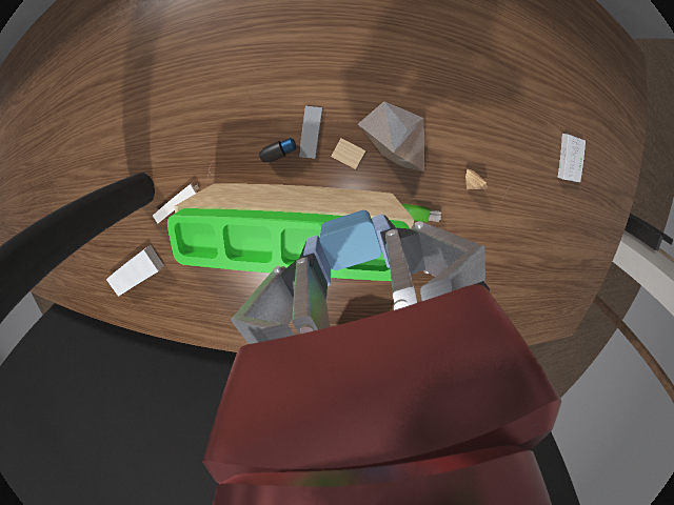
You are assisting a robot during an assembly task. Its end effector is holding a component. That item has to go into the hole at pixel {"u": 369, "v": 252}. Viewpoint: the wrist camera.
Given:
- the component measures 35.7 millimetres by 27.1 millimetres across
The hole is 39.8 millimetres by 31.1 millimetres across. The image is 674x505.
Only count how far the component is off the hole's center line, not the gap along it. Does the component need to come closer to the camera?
No.

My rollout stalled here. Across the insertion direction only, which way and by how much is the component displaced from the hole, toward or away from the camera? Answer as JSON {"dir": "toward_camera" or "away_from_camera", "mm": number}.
{"dir": "toward_camera", "mm": 19}

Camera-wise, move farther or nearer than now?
Farther

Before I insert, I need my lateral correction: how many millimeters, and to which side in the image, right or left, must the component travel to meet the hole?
11 mm, right

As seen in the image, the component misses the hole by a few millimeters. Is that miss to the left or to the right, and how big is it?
To the left, 11 mm

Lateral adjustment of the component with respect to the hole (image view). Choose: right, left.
Right

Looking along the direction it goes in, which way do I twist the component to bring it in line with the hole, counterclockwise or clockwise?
Twist it 24° clockwise.

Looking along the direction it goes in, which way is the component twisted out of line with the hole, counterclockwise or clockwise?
It's twisted 24° counterclockwise out of line.
